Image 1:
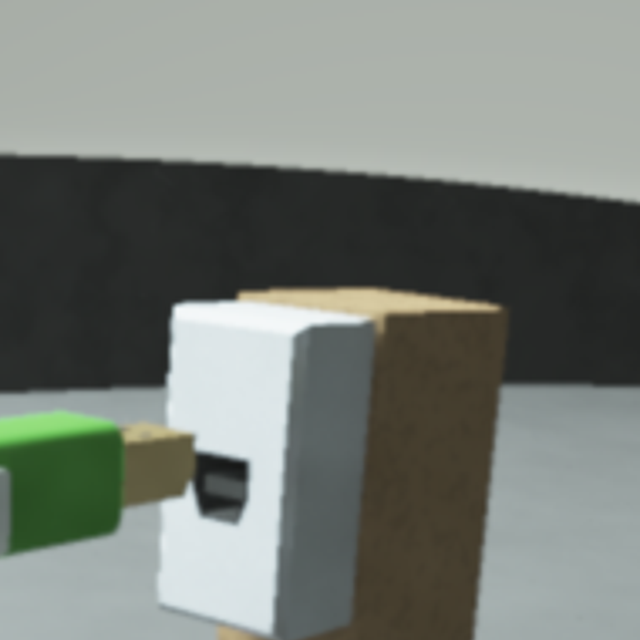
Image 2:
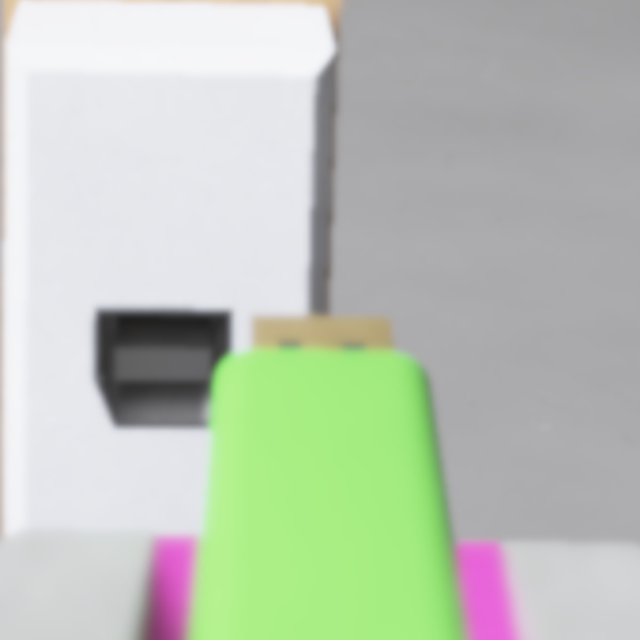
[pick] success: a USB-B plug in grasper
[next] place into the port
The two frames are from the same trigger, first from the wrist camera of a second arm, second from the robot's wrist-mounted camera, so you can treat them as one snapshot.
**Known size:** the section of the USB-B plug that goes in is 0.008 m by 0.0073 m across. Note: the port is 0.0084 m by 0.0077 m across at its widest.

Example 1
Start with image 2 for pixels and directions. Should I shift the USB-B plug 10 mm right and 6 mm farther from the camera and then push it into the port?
No. That move goes the wrong way. Tilt the USB-B plug's tail end 2 deg right, pivoting on its tip. Shift the USB-B plug 10 mm left and 6 mm farther from the camera. Then slide it straight in.
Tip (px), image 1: (169, 460)
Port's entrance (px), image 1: (220, 488)
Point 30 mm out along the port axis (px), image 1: (41, 523)
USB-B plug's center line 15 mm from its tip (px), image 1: (66, 476)
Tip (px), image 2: (318, 373)
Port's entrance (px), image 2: (162, 368)
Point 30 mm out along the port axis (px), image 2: (157, 559)
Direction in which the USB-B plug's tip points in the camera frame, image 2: [-0.01, -0.24, 0.97]
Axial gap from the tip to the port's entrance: 20 mm
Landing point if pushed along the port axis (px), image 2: (303, 269)
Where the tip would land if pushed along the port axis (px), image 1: (282, 442)
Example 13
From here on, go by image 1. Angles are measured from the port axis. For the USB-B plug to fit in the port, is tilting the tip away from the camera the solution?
Yes
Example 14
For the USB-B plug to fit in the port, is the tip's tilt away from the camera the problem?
No
